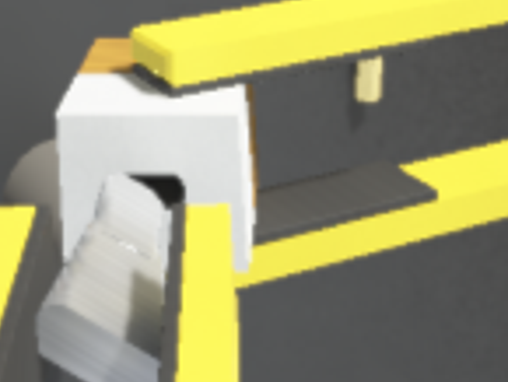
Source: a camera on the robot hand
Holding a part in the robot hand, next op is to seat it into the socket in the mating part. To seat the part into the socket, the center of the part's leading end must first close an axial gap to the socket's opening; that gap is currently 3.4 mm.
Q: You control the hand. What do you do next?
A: Swing the part's tail end 4° left, pivoting on its tip. Twist it 31° counterclockwise, as seen from its tail end. Move the part 2.2 mm right and 0.7 mm farther from the camera. Then guide it straight in.
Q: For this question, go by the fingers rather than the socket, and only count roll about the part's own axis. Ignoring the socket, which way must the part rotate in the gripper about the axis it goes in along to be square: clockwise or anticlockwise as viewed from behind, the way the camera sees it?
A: anticlockwise
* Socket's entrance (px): x=151, y=191
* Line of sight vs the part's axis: 23°
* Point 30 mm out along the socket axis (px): x=115, y=316
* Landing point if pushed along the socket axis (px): x=135, y=179
